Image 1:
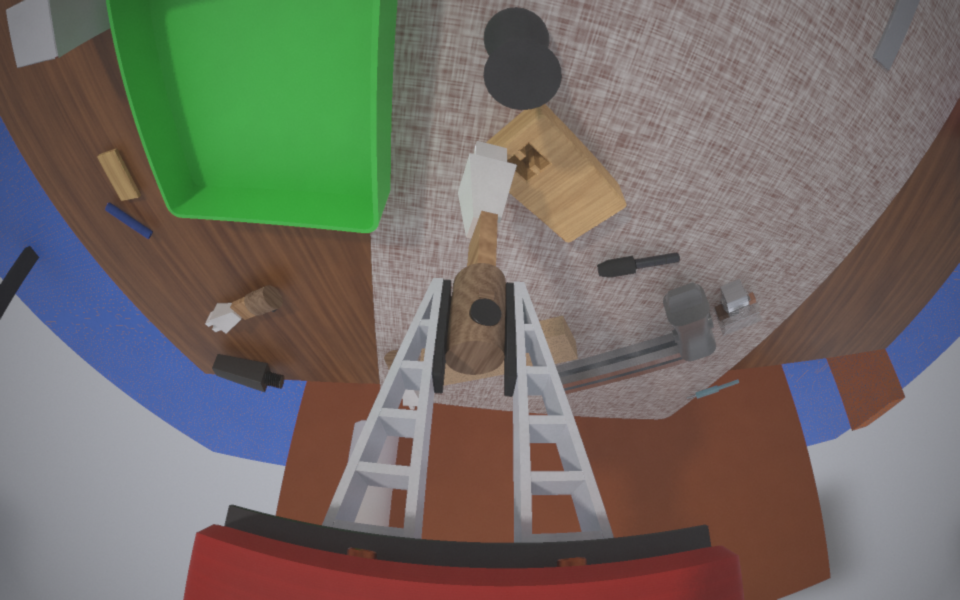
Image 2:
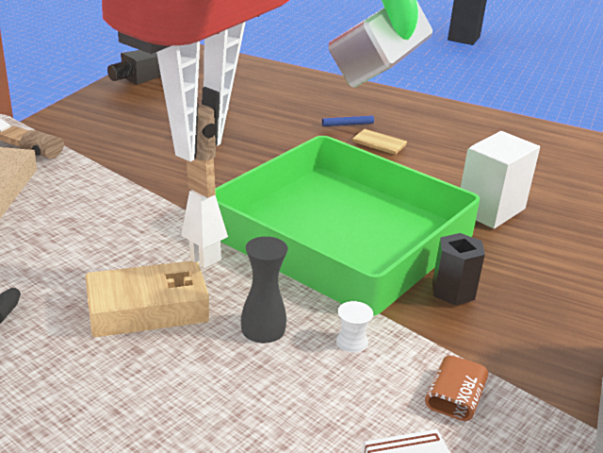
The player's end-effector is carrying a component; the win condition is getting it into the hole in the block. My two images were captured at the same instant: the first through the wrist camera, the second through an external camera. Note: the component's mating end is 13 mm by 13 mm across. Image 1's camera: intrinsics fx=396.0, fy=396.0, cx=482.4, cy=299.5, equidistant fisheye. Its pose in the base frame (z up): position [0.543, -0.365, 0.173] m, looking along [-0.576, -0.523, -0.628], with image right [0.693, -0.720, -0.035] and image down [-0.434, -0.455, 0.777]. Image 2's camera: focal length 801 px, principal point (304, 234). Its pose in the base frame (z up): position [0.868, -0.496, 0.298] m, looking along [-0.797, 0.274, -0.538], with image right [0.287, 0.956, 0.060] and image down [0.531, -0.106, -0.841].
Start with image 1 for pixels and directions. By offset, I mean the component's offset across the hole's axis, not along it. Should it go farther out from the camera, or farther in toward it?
Farther out from the camera, 7.7 mm.

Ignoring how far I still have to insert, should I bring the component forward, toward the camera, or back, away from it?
I should bring it back.

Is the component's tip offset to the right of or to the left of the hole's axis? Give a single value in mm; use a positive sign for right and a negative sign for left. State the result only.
-17.4

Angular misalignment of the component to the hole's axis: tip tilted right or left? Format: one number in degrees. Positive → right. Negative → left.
0.9

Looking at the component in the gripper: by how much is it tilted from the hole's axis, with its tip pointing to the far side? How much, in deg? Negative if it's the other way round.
-3.5

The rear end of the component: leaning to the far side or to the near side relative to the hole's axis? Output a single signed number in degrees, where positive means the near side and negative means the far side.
-3.5

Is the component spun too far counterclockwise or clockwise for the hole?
Counterclockwise

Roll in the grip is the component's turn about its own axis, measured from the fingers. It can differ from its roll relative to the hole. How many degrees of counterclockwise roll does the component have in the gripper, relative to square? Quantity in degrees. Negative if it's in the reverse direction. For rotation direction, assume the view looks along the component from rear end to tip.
-13.0
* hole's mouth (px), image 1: (527, 163)
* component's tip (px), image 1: (487, 155)
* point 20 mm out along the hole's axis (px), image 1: (530, 188)
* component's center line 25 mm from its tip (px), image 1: (485, 191)
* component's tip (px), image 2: (205, 260)
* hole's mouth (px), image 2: (179, 278)
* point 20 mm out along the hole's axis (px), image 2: (178, 250)
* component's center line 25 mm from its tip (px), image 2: (203, 223)
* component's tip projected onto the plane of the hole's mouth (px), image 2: (205, 267)
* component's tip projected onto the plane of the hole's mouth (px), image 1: (488, 149)
